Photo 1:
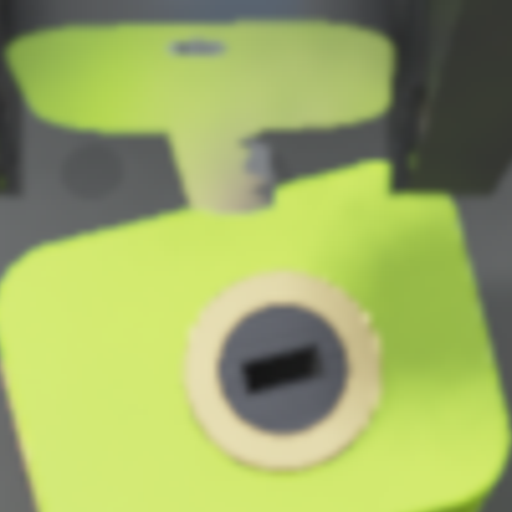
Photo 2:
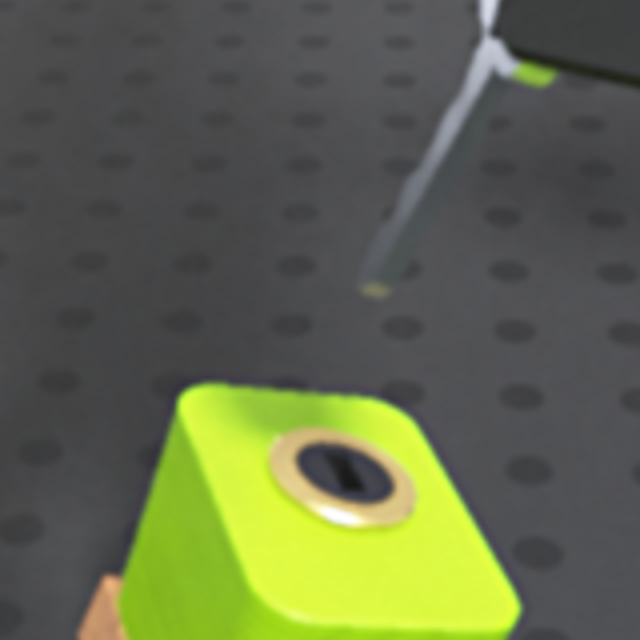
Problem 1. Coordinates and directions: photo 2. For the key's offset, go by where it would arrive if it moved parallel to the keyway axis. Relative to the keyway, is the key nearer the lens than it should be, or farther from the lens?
Nearer

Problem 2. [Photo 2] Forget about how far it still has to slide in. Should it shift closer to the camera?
No

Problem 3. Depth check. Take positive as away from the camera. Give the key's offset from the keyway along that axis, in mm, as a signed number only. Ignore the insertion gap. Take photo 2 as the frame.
-6.7

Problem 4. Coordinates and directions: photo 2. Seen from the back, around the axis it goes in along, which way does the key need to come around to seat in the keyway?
Counterclockwise

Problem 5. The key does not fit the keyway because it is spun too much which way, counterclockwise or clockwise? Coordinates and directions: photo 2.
clockwise

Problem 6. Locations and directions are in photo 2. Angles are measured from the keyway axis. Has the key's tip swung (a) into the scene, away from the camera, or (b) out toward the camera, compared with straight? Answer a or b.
a

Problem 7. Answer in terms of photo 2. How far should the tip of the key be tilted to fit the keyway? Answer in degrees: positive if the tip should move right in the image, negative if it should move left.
+8°

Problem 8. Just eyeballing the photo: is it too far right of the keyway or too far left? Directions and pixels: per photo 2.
It's too far left.

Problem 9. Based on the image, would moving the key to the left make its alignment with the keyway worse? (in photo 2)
Yes
